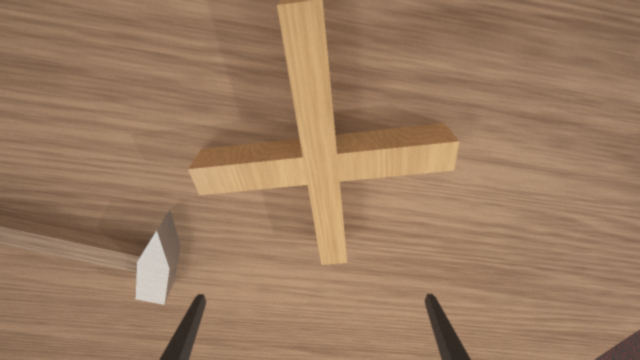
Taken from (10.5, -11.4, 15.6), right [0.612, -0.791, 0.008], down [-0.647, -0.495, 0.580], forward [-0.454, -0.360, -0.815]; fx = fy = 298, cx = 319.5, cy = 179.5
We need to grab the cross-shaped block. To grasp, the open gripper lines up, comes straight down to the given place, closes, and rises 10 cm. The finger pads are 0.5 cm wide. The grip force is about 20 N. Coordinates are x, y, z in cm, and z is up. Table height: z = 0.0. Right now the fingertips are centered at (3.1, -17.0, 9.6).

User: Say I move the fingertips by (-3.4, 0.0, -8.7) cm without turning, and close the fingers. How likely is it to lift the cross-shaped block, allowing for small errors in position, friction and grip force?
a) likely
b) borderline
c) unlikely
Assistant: b

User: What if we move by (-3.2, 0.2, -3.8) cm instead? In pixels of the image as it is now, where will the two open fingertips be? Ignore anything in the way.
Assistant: (196, 257) and (350, 257)

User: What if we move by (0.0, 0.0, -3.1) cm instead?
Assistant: (227, 231) and (404, 232)

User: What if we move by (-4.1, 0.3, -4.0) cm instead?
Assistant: (188, 262) and (337, 262)

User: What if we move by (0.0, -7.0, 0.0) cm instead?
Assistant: (356, 356) and (533, 355)

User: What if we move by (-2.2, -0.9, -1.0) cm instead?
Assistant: (209, 307) and (391, 306)

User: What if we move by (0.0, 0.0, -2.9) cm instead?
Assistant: (226, 235) and (405, 235)

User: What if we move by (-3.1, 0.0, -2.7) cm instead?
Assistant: (193, 276) and (357, 276)
